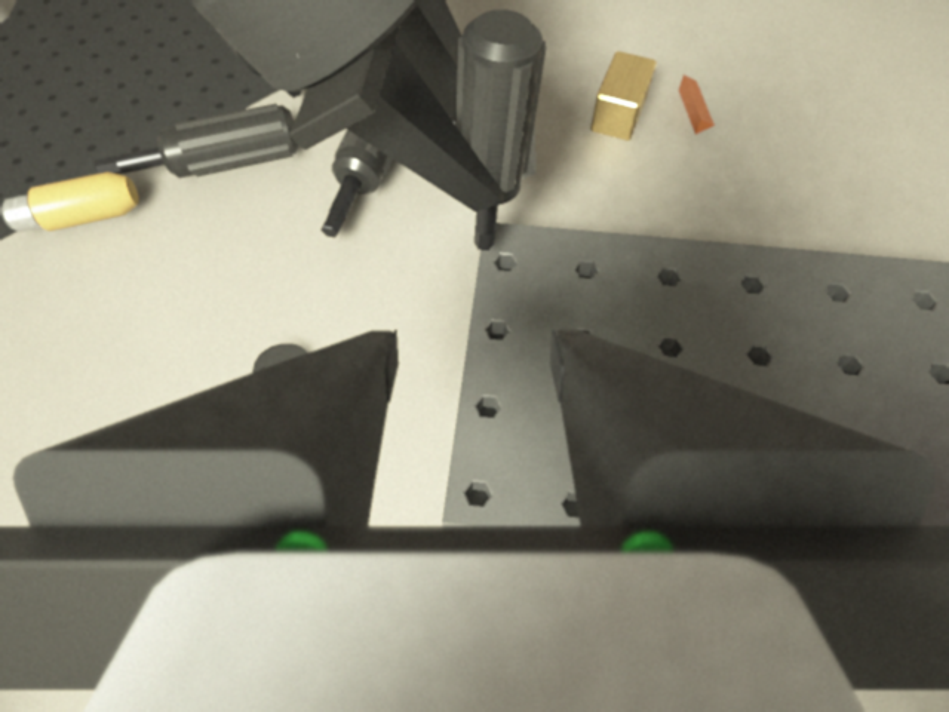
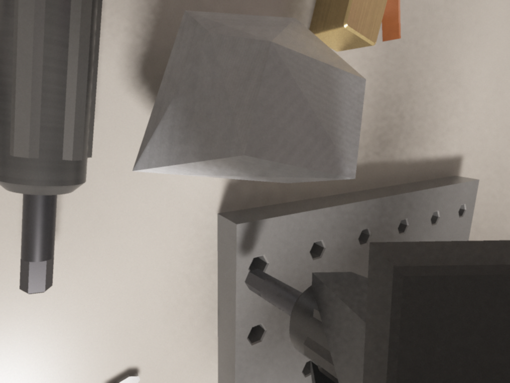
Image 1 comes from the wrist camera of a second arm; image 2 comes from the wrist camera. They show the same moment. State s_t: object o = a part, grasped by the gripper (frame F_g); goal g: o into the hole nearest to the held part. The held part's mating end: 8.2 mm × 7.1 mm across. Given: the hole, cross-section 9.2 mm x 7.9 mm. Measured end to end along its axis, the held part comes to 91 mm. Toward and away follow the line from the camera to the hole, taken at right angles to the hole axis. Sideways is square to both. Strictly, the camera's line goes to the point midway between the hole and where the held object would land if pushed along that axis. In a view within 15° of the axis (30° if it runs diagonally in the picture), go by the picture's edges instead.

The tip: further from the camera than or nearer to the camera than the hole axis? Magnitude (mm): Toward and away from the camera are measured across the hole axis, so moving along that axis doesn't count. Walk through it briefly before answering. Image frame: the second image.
The second image: tip at (252,278), hole at (258,266)
The first image: tip at (483,244), hole at (505,261)
Let g be the gap along the axis, d the offset away from the second image's camera, and s the offset downward in the second image
s ≈ 5.3 mm
In the second image it looks 0.7 mm out along the axis: 0.67 g + 0.74 d - 0.02 s = 0.7
In the first image it looks 6.5 mm out along the axis: 0.59 g - 0.57 d - 0.57 s = 6.5
Solving: g = 9.2 mm, d = -7.2 mm
=> nearer, 7.2 mm
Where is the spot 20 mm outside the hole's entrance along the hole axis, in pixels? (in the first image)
(507,230)
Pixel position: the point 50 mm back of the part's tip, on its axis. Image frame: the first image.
(493,144)
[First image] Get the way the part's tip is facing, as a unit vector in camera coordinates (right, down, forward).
[-0.05, 0.51, 0.86]
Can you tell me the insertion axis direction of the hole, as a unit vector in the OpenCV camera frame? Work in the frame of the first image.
[0.01, 0.47, 0.88]
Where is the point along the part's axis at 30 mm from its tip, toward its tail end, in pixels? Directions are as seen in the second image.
(309,312)
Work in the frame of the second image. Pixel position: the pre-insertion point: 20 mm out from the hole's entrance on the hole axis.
(289,287)
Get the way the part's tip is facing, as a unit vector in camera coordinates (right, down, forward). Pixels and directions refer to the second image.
[-0.59, -0.14, 0.80]
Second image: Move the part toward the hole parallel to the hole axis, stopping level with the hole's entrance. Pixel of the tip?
(240,269)
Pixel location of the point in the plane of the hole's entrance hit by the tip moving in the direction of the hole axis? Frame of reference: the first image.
(483,258)
